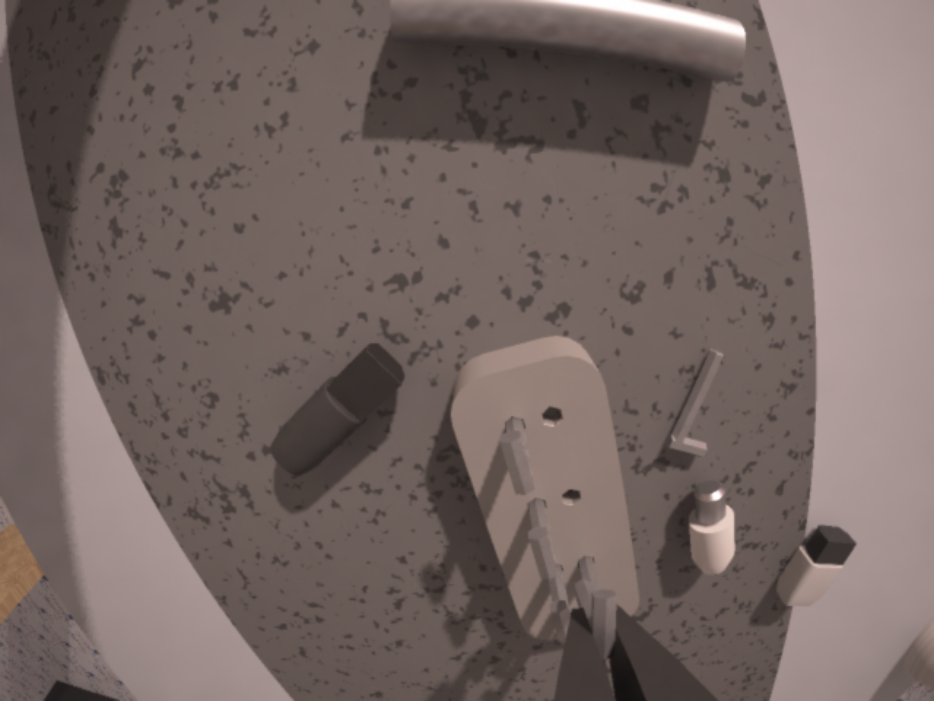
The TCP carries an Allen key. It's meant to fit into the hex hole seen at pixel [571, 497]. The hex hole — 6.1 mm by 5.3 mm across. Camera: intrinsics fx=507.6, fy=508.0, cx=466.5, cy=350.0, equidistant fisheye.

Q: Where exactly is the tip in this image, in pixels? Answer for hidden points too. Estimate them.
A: (582, 587)
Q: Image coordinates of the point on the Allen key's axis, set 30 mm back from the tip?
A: (600, 636)
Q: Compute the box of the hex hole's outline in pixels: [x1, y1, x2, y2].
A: [562, 489, 580, 504]
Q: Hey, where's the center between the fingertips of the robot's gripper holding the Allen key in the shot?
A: (592, 611)
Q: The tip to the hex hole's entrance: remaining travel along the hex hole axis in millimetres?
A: 27.6 mm
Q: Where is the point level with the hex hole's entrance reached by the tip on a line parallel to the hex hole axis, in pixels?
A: (568, 526)
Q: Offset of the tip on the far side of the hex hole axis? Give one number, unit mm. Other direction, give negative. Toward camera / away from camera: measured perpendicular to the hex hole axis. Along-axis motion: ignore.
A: 10.9
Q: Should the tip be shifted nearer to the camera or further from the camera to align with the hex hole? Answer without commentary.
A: nearer
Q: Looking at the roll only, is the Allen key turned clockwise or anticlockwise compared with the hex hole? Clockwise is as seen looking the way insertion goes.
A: clockwise
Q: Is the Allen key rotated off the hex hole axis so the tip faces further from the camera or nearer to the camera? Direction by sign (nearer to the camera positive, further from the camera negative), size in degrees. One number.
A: -24
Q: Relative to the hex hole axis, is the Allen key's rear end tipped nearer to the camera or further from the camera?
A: nearer
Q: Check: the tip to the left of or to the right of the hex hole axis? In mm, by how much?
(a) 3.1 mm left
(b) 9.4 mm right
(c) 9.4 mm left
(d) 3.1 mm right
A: a
